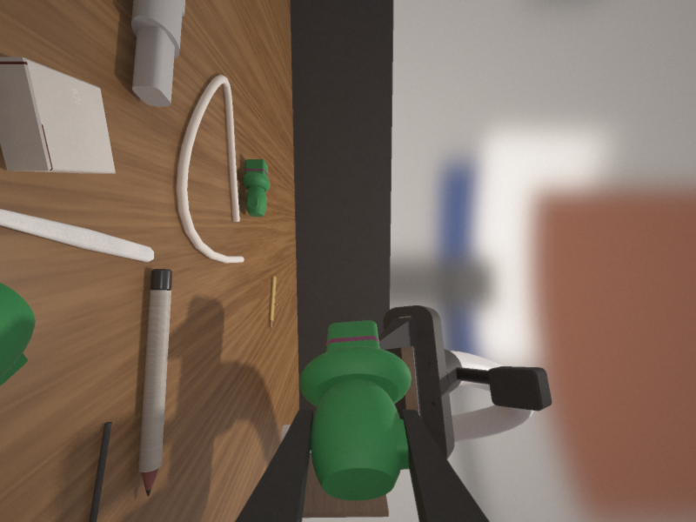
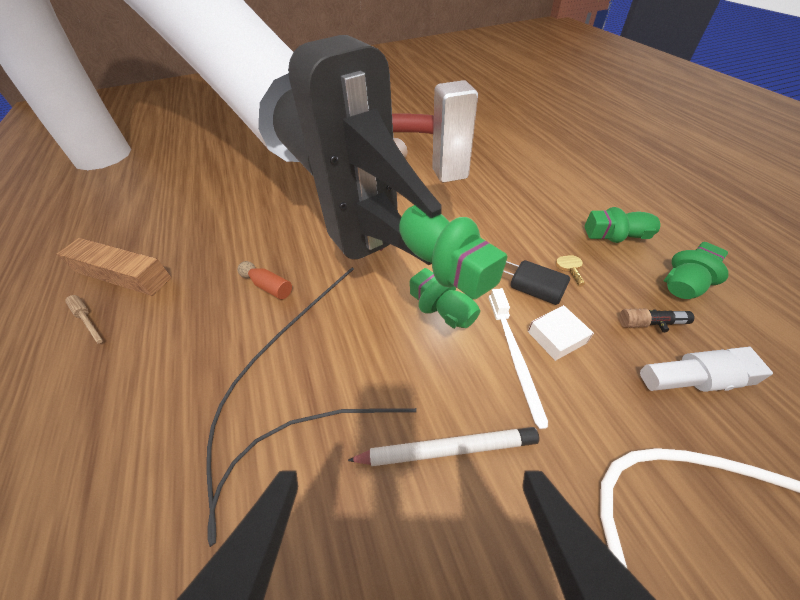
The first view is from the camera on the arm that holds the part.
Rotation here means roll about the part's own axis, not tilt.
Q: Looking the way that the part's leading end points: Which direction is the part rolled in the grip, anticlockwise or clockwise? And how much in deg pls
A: anticlockwise, 5°
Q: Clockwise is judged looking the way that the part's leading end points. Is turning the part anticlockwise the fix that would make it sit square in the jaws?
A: no
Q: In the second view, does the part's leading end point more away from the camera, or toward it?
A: toward
